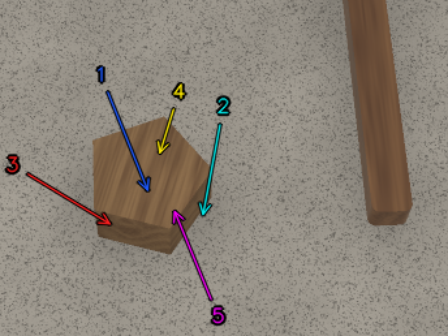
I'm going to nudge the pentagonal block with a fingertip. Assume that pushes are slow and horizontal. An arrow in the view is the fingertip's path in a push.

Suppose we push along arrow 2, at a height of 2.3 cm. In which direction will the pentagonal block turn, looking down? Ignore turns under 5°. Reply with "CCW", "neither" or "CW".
CW
